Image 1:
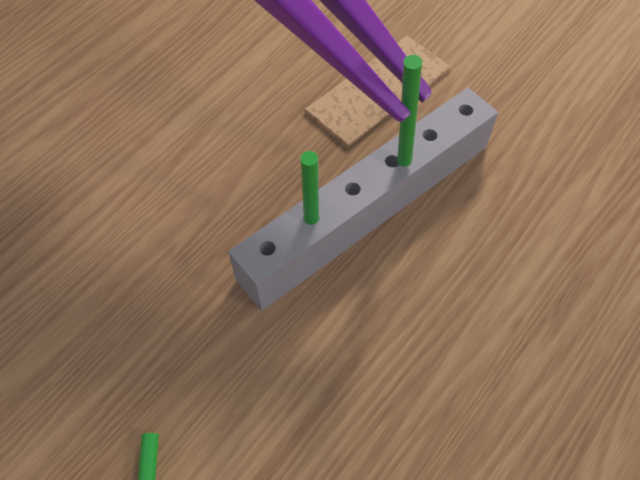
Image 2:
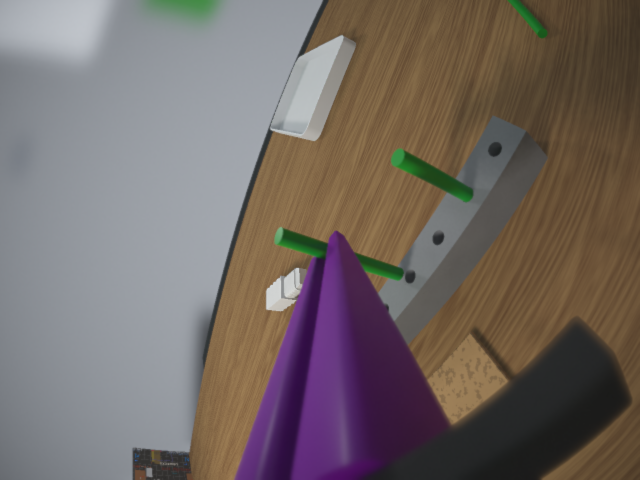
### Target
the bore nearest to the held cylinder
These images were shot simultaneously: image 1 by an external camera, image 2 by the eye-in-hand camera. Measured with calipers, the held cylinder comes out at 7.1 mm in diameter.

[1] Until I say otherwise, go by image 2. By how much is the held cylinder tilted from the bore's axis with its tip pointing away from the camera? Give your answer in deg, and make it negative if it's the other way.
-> +2

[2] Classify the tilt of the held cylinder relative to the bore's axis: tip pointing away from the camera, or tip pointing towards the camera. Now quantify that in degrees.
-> Away, 2°
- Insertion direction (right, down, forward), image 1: [0.01, 0.49, 0.87]
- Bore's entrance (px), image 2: (410, 276)

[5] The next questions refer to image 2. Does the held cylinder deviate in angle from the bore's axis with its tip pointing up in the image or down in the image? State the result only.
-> Down

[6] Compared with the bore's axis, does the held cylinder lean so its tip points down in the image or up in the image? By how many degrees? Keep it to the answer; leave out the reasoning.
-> Down, 5°
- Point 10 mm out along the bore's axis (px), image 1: (394, 148)
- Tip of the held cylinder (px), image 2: (398, 274)

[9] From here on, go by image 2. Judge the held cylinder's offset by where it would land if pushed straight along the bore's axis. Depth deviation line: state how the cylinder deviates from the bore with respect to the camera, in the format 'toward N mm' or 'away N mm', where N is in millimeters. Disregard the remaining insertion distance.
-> away 5.7 mm

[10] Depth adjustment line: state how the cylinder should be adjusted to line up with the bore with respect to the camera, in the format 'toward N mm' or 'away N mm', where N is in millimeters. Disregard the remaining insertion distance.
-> toward 5.7 mm
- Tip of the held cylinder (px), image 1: (404, 160)
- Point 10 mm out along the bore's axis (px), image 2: (396, 273)
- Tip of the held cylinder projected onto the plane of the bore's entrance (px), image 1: (403, 164)
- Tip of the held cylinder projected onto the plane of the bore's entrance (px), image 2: (402, 274)
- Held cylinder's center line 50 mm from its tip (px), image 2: (319, 249)
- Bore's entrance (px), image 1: (392, 161)
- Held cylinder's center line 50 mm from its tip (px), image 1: (410, 94)
